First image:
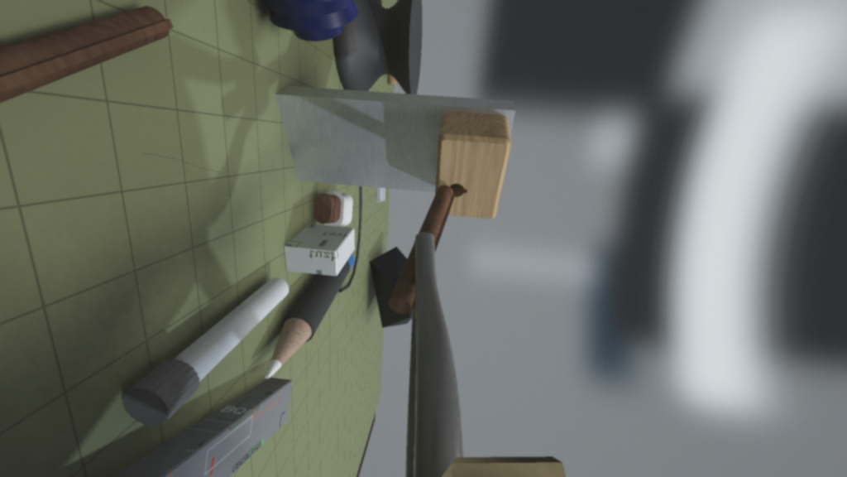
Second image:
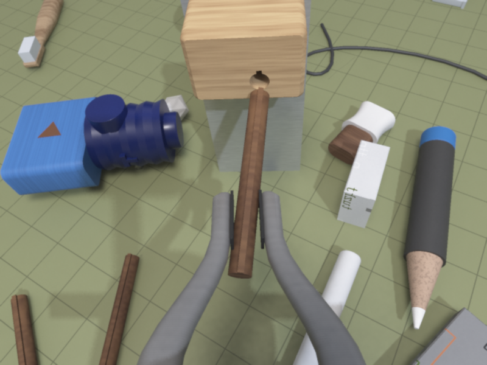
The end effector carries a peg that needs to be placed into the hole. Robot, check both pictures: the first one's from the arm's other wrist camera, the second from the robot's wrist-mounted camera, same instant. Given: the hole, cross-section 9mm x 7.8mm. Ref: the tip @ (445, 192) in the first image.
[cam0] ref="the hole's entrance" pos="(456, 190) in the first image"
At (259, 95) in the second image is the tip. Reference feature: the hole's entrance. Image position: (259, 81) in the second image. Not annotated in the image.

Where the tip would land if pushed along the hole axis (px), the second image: (259, 91)
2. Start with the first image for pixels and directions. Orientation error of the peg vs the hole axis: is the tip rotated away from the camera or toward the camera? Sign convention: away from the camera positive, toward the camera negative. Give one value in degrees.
4
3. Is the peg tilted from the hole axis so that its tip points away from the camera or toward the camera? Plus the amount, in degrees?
Away, 4°
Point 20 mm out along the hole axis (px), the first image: (454, 217)
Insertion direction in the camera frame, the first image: [0.11, -0.69, 0.72]
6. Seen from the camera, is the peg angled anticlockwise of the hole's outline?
No
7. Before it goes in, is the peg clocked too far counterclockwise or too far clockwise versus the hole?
clockwise
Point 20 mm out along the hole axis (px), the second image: (258, 119)
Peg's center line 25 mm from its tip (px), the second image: (253, 150)
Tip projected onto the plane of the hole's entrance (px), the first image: (445, 189)
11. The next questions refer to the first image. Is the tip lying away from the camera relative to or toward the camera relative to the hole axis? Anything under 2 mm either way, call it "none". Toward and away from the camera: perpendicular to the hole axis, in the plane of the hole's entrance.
none
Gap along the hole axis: 2.2 mm
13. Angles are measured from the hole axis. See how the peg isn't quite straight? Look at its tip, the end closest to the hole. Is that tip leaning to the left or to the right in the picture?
Right
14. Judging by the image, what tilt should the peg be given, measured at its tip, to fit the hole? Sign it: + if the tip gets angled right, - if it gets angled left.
-8°
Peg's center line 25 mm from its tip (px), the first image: (433, 222)
